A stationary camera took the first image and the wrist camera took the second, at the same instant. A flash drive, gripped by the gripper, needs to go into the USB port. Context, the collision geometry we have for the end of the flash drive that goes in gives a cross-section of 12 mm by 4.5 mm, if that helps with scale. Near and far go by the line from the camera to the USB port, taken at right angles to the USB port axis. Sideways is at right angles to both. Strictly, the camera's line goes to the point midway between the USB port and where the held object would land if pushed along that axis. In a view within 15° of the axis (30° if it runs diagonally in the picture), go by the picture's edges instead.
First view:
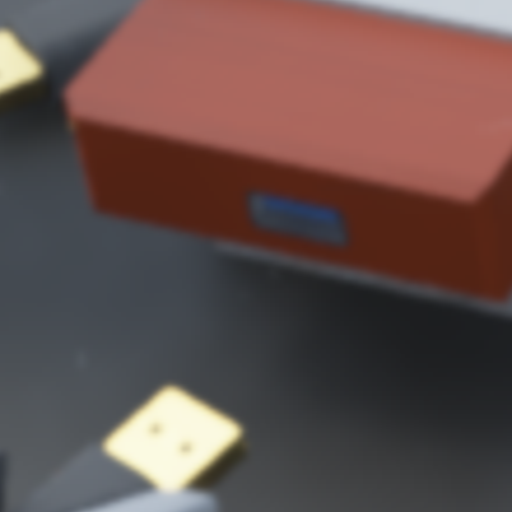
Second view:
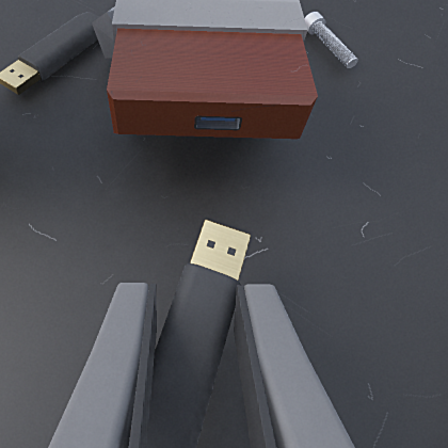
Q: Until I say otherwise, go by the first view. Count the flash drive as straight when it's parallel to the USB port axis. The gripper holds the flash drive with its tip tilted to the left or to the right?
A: The tip is tilted to the right.
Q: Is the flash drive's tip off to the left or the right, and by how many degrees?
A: The right, 11°
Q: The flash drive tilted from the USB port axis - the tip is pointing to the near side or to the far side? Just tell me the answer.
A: near side
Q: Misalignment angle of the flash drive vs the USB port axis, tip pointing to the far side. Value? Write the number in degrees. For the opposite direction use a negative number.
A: -17
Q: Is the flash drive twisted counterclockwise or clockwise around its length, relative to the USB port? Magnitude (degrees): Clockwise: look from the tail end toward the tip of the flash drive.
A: counterclockwise, 1°
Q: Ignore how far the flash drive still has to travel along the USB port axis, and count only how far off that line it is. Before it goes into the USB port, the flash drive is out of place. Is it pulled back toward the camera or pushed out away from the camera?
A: Pushed out
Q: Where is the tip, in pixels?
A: (210, 420)
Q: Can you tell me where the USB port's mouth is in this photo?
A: (297, 218)
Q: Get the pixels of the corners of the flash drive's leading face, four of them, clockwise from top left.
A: (169, 387), (240, 429), (250, 454), (180, 412)
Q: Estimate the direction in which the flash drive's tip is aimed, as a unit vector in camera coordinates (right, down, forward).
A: [0.62, -0.67, 0.41]
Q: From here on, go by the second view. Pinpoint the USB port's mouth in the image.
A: (218, 123)
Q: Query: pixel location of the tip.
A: (227, 229)
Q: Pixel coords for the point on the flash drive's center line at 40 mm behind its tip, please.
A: (172, 404)
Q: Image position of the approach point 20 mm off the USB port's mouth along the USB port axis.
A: (221, 182)
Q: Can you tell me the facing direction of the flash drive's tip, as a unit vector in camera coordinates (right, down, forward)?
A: [0.34, -0.81, 0.48]
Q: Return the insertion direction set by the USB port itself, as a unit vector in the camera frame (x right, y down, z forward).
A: [0.01, -0.79, 0.61]
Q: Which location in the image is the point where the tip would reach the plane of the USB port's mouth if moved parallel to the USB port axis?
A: (221, 138)
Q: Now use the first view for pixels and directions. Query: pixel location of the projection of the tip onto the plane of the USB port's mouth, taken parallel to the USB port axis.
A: (319, 267)
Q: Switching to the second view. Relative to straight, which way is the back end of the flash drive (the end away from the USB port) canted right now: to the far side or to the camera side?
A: Far side
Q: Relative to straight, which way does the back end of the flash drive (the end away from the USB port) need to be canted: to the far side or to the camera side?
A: Camera side
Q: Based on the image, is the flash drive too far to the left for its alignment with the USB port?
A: No
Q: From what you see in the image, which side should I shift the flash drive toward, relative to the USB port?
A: The left
